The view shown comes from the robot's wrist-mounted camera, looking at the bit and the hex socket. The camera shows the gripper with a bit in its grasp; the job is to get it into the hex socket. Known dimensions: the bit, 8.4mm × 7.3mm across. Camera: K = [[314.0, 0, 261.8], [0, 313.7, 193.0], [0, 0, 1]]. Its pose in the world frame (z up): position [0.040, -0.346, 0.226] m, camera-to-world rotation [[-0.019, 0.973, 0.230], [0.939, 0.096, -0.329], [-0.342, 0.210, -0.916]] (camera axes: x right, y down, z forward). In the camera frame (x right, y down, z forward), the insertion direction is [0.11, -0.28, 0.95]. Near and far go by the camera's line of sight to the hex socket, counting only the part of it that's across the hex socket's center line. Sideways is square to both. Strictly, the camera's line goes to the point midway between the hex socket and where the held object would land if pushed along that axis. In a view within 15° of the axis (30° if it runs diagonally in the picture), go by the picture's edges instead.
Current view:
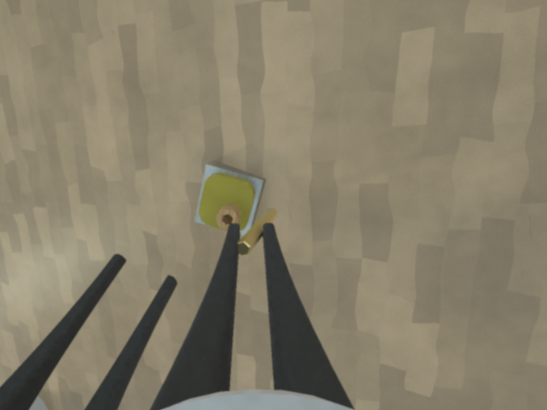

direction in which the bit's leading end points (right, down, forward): [0.26, -0.22, 0.94]
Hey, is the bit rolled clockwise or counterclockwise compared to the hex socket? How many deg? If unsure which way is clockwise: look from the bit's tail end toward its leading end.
counterclockwise, 5°
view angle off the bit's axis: 21°
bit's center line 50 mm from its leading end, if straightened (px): (265, 244)
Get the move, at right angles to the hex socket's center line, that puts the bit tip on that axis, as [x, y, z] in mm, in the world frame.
[8.0, -32.1, 7.4]
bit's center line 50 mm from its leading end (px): (251, 238)
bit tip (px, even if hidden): (272, 212)
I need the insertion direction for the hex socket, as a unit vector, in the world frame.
[-0.06, -0.24, -0.97]
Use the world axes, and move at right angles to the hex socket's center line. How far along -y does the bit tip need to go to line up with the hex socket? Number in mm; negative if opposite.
32.1
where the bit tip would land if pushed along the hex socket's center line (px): (272, 211)
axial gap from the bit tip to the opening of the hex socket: 3.0 mm
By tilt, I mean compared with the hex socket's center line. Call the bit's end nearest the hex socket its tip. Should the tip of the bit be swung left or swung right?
It should be swung left.
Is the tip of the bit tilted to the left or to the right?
The tip is tilted to the right.
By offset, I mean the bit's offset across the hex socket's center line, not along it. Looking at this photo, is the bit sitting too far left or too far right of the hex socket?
It's sitting too far right.
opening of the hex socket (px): (227, 219)
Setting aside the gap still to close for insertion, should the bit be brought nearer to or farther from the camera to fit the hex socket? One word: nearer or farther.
farther
